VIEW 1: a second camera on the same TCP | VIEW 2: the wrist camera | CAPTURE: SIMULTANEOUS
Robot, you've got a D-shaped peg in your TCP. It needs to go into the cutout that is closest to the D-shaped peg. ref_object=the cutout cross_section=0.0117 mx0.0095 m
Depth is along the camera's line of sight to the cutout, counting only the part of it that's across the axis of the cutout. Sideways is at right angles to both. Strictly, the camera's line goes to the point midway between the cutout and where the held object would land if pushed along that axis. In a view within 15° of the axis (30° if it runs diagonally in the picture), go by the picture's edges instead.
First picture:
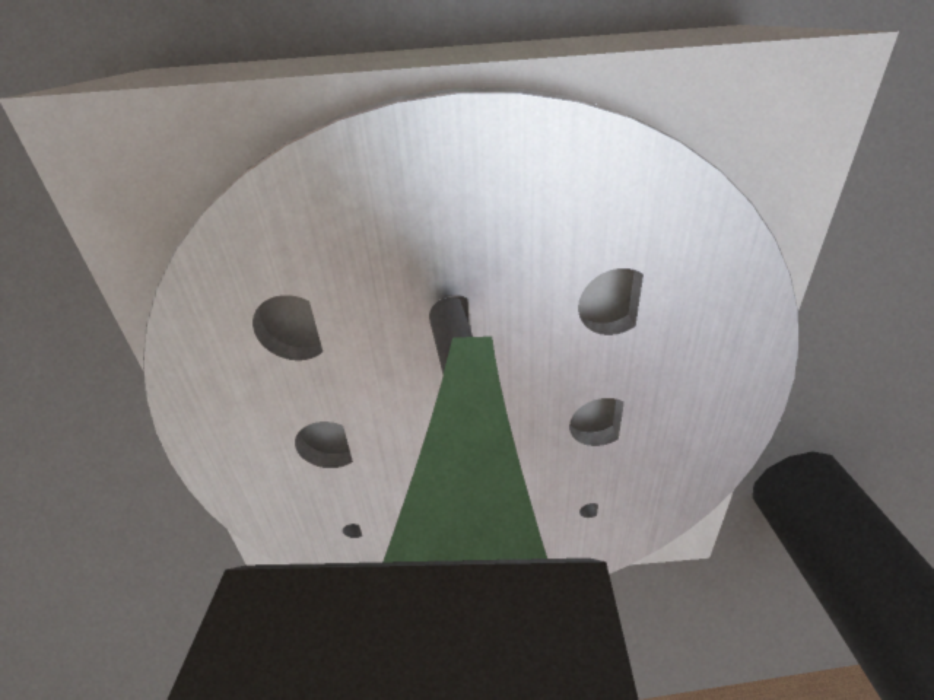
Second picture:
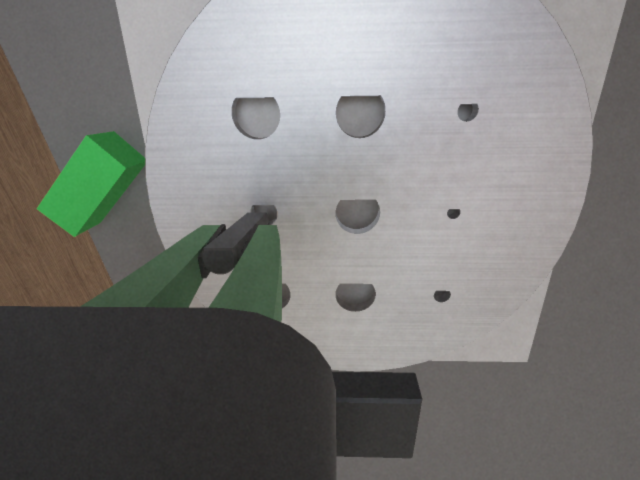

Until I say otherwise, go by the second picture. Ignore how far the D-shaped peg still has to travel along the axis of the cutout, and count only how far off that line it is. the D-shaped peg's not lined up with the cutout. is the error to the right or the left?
to the left
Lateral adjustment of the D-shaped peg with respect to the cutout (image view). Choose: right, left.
Right
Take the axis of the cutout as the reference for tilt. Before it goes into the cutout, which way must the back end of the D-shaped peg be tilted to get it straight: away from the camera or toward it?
The back end must be tilted 7° away from the camera.
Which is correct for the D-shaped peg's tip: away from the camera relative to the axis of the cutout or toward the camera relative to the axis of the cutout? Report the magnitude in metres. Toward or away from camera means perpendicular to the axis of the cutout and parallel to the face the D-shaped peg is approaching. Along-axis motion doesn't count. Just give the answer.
Away, 0.0026 m
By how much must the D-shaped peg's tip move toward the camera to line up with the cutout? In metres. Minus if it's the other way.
0.0026
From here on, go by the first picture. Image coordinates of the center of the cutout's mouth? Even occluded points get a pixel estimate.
(455, 316)
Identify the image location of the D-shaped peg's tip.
(448, 314)
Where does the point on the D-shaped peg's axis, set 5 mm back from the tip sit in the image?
(452, 324)
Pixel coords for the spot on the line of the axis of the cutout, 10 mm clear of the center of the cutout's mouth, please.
(456, 336)
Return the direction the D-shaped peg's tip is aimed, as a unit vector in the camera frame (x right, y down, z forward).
[-0.19, -0.56, 0.81]
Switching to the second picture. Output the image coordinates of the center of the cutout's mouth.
(264, 213)
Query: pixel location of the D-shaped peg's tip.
(257, 218)
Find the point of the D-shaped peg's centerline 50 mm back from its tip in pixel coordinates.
(224, 251)
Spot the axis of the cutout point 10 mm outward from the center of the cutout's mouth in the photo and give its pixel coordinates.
(259, 220)
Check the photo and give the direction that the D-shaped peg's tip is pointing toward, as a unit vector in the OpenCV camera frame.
[0.02, -0.26, 0.97]
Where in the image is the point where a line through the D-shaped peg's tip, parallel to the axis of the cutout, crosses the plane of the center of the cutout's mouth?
(258, 216)
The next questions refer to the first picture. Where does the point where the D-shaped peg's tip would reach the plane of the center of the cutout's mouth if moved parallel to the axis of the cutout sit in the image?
(448, 308)
